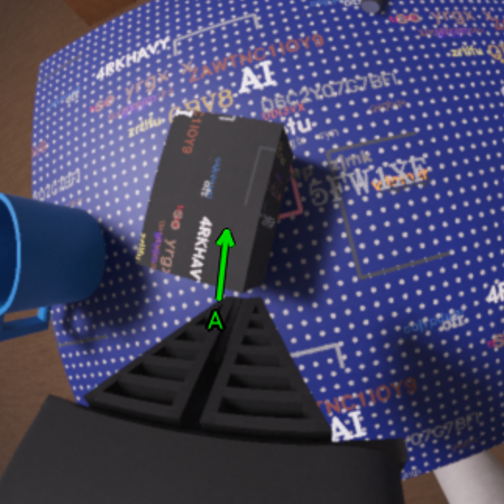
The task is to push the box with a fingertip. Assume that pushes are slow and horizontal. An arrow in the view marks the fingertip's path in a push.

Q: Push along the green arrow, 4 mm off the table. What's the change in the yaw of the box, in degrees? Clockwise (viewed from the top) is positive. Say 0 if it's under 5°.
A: 0
